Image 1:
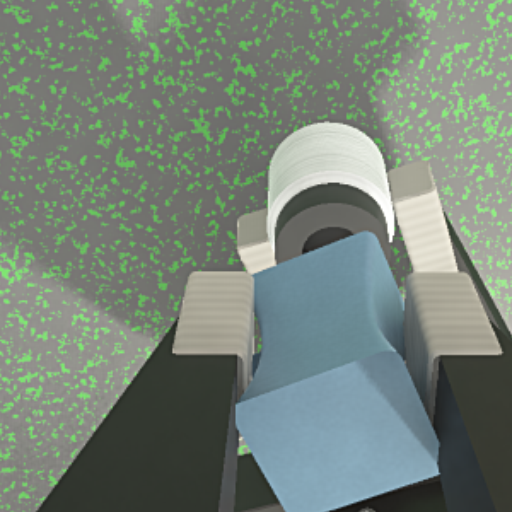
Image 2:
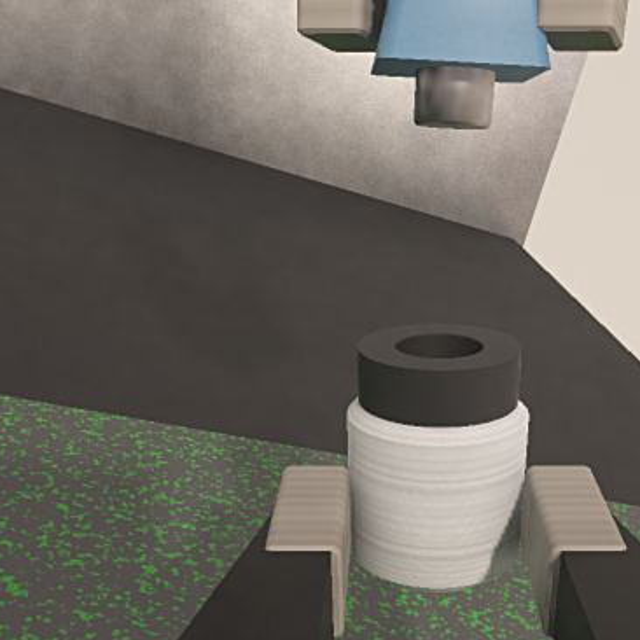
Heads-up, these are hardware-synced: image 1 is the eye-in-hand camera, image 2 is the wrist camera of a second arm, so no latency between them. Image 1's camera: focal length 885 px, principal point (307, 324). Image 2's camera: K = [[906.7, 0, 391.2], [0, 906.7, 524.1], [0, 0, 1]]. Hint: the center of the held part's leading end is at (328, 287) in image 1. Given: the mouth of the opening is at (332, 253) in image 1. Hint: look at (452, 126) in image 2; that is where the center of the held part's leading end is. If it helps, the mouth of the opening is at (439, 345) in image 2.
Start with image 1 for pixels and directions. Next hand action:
Swing the held part's back end 7° away from the camera, pivoting on its tip. Move the held part 1.2 mm right and 10.7 mm away from the camera. Then slide it straight in.
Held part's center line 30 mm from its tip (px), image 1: (338, 402)
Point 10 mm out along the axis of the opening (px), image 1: (335, 285)
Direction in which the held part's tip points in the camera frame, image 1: [-0.02, -0.51, 0.86]
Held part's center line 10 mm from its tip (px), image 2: (457, 38)
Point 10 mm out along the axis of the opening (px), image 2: (441, 266)
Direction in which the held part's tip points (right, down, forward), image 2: [-0.04, 0.94, 0.35]
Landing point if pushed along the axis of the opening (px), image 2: (446, 323)
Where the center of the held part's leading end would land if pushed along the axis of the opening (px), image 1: (322, 203)

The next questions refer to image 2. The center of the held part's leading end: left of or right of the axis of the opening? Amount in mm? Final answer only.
Right, 0.9 mm

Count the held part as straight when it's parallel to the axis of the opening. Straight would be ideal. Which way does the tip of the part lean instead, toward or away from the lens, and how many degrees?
Toward the lens, 7°

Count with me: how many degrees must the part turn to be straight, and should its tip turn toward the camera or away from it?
7 degrees, away from the camera.
